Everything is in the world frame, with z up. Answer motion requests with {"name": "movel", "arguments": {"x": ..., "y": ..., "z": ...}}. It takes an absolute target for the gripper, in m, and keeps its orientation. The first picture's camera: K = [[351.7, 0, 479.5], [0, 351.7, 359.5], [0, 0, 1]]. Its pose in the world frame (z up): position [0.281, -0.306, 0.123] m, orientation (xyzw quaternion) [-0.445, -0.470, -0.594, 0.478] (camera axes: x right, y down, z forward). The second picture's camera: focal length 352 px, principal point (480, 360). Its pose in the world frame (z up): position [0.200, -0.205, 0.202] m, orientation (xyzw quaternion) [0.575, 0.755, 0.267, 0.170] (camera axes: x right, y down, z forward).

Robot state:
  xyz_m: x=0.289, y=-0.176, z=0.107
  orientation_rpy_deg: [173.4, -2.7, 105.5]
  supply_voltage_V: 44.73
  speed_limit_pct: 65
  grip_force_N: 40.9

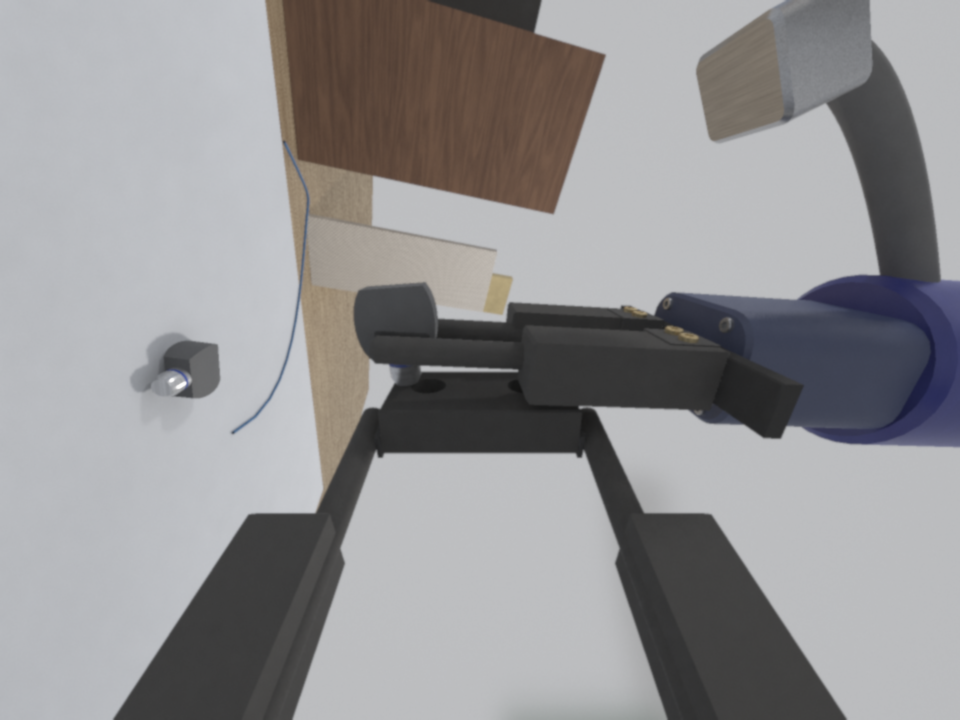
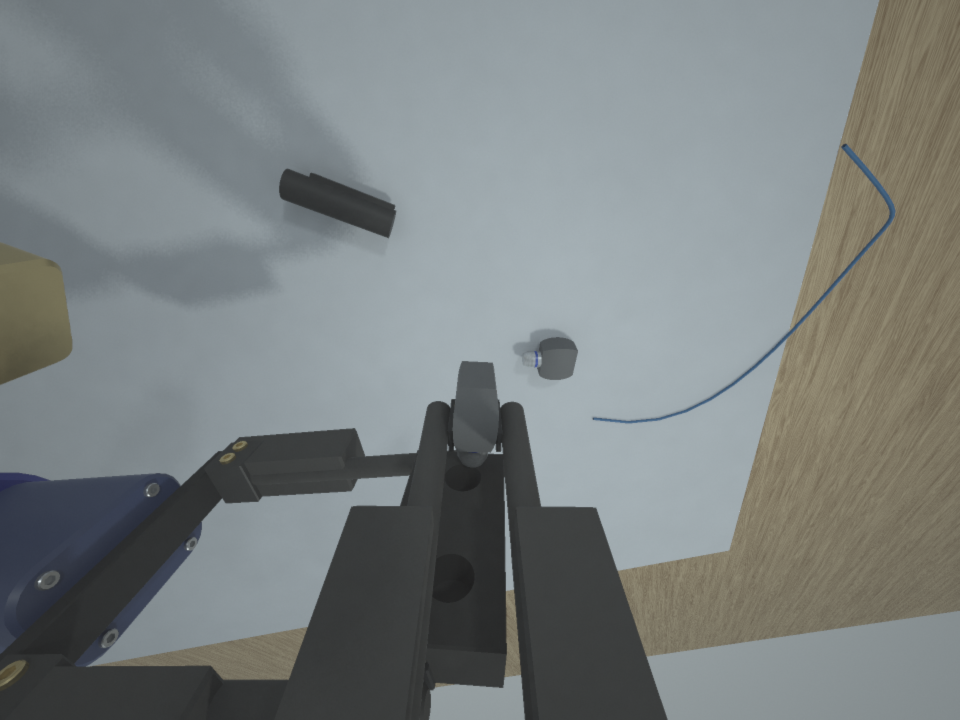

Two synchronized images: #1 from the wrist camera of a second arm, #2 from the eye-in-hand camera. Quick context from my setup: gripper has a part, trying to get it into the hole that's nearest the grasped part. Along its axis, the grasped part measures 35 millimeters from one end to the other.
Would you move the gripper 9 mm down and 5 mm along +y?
{"name": "movel", "arguments": {"x": 0.289, "y": -0.171, "z": 0.098}}
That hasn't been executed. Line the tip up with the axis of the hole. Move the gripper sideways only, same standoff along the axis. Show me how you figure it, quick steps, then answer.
Now at x=0.289, y=-0.176, z=0.107
Move by x=-0.001, y=-0.004, z=0.008
x: 0.289 - 0.001 = 0.288
y: -0.176 - 0.004 = -0.180
z: 0.107 + 0.008 = 0.115
Answer: {"name": "movel", "arguments": {"x": 0.288, "y": -0.180, "z": 0.115}}
